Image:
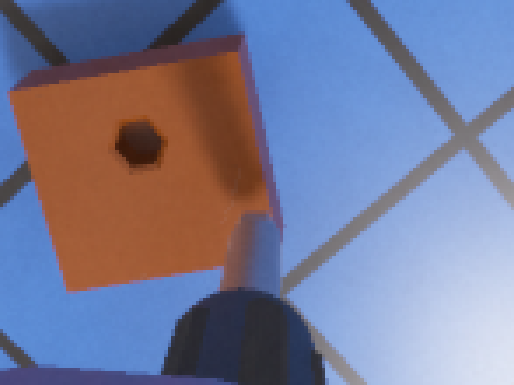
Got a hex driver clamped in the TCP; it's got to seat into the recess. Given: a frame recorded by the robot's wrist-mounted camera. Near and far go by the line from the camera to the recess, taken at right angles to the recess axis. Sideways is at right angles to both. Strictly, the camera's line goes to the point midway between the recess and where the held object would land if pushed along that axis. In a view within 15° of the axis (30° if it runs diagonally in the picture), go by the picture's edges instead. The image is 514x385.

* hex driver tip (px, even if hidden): (256, 232)
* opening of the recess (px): (138, 145)
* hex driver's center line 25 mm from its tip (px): (252, 262)
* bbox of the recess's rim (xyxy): [114, 121, 161, 168]
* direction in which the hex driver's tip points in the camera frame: [-0.07, -0.36, 0.93]
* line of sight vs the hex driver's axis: 10.9 deg
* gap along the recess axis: 11 mm
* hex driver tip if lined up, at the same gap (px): (128, 161)
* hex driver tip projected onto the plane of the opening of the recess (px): (259, 214)

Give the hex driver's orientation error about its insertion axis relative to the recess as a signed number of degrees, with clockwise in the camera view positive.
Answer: 9.8°

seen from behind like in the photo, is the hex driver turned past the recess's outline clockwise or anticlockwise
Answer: clockwise

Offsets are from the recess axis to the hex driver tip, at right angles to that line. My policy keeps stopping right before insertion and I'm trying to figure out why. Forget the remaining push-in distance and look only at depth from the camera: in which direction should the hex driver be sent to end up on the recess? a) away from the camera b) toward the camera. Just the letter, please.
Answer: b

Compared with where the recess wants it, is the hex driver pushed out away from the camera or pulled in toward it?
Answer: Pushed out

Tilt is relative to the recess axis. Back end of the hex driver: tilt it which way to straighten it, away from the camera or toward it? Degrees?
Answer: Away from the camera, 7.0°
